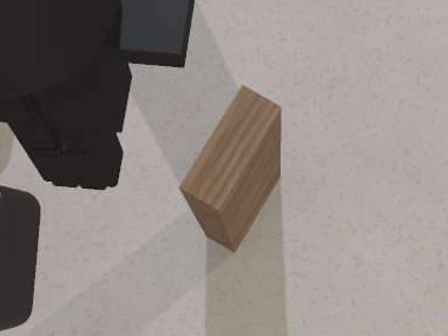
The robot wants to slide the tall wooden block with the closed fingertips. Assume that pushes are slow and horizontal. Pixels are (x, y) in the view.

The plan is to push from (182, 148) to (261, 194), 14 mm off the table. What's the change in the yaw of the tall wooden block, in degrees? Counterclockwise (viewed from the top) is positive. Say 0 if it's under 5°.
-65

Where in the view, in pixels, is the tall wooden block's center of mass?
(238, 181)

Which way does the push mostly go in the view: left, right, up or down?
right
